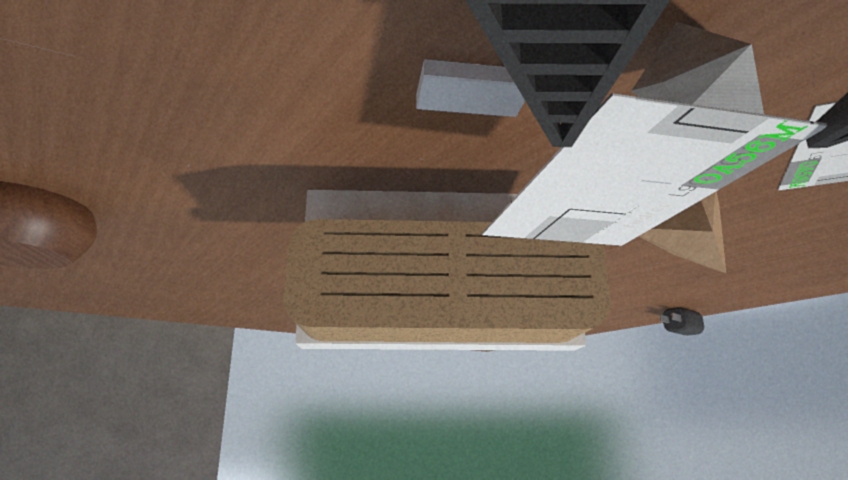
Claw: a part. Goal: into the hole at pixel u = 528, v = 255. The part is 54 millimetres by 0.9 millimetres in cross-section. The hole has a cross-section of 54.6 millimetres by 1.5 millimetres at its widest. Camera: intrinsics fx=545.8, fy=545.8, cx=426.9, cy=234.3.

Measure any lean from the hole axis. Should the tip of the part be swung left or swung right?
It should be swung right.

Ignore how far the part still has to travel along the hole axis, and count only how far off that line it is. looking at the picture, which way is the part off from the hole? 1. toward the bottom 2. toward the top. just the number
1

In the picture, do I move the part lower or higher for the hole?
Move it higher in the picture.
